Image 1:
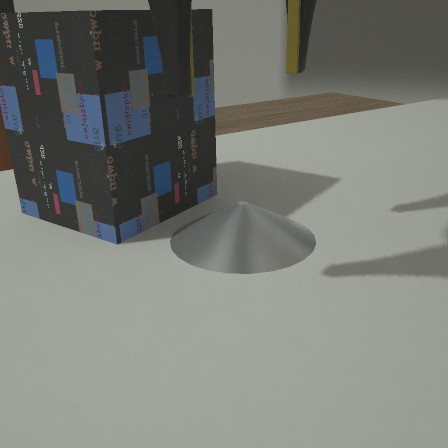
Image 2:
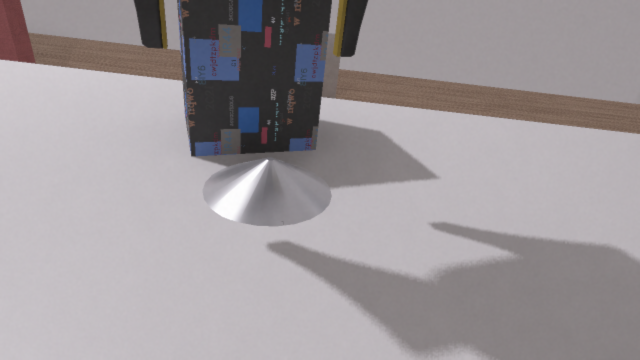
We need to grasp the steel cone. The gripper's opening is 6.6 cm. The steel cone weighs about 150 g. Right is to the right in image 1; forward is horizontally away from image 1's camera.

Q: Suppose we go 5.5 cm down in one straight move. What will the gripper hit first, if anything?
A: Nothing
